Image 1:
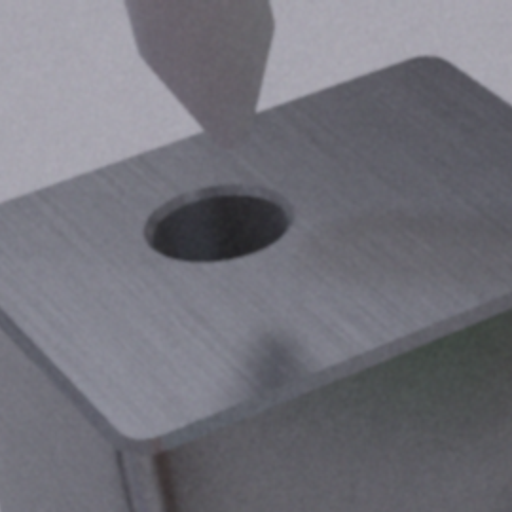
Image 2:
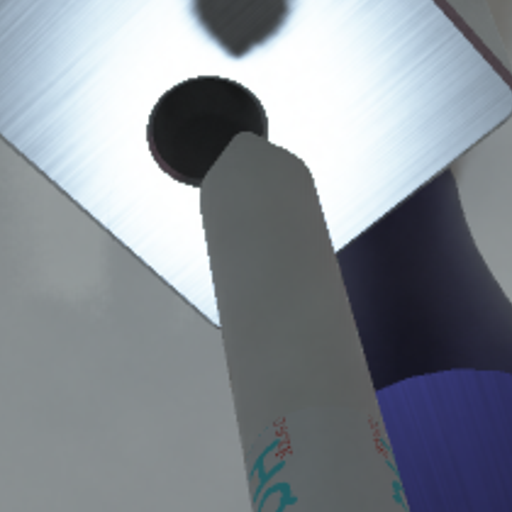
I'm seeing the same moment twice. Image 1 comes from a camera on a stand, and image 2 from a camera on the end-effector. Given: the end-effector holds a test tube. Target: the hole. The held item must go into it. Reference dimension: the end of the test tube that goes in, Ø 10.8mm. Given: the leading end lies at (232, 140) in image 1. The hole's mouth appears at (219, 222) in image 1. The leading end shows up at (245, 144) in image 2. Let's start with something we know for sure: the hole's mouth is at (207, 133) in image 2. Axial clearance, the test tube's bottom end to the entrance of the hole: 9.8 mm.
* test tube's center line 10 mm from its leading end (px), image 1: (205, 32)
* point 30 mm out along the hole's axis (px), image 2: (216, 292)
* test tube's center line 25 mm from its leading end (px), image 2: (279, 292)
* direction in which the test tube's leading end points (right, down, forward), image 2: [-0.07, -0.66, 0.74]
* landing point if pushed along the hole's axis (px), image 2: (240, 98)
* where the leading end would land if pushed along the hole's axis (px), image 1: (252, 244)

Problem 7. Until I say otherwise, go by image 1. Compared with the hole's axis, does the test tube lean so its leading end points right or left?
right

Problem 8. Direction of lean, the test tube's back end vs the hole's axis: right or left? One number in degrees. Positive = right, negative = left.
-3.3

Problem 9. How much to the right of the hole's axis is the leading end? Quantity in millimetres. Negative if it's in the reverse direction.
+2.3

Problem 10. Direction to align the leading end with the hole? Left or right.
left

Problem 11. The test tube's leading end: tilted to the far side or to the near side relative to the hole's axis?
far side

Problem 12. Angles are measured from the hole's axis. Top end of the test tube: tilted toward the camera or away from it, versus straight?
Toward

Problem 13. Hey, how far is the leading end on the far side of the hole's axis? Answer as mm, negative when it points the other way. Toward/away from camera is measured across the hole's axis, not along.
-4.5

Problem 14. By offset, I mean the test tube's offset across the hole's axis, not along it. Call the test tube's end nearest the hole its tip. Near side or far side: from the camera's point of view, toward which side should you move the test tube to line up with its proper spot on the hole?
Far side

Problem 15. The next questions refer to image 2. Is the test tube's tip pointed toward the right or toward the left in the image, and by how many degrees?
Toward the left, 3.9°
